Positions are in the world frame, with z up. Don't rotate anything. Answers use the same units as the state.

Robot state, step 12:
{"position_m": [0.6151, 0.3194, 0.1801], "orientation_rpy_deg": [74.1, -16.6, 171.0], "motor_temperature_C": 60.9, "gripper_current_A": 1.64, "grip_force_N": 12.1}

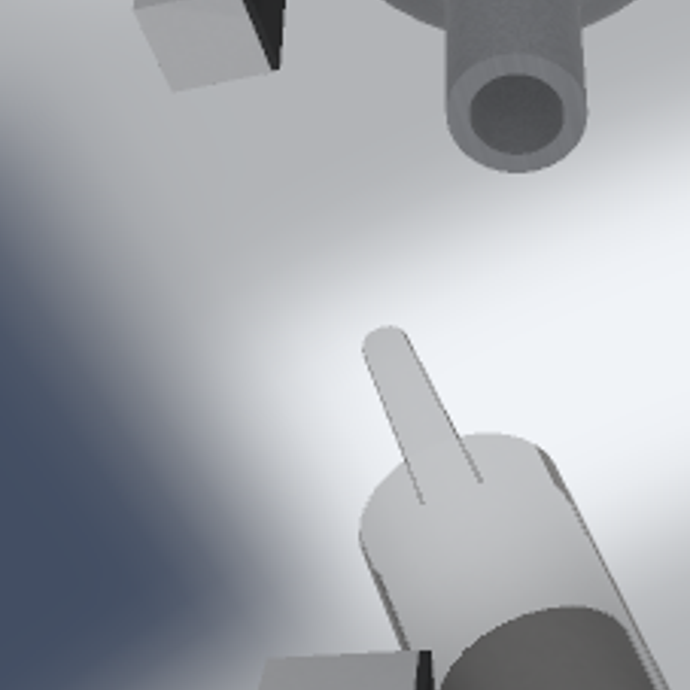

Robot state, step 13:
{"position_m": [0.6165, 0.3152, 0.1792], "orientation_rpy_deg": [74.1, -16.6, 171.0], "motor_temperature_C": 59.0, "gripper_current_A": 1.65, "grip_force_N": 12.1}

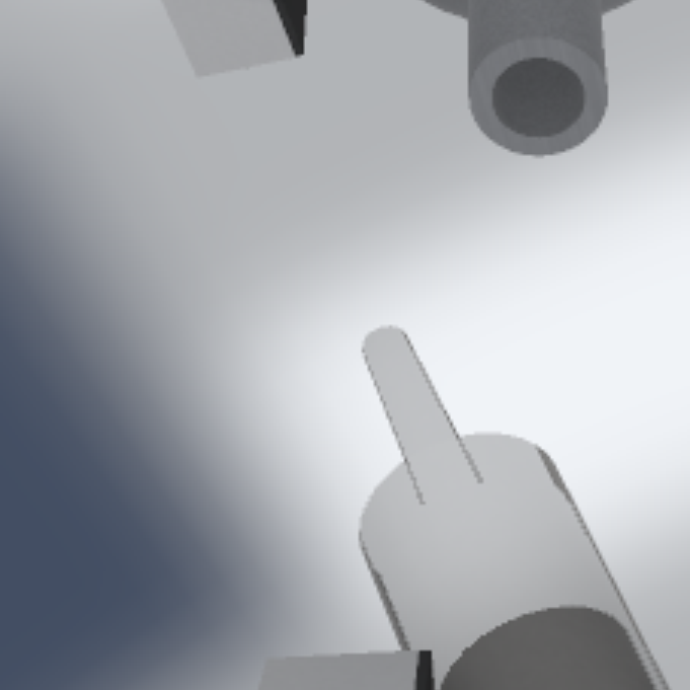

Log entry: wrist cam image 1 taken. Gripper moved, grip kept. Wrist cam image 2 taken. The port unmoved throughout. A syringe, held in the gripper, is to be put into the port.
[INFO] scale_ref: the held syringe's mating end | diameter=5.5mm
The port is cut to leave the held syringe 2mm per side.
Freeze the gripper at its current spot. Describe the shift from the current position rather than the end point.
[0.0000, 0.0000, 0.0000]
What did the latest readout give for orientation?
[74.1, -16.6, 171.0]
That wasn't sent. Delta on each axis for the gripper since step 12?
[0.0014, -0.0042, -0.0009]
